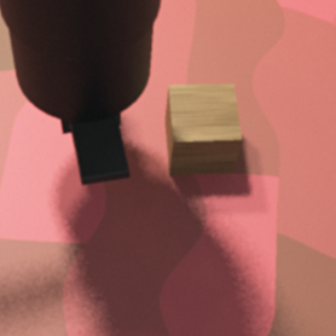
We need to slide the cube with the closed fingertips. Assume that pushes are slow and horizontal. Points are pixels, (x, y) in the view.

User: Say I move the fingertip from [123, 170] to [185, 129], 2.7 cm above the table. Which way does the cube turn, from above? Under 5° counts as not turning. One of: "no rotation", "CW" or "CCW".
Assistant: CCW
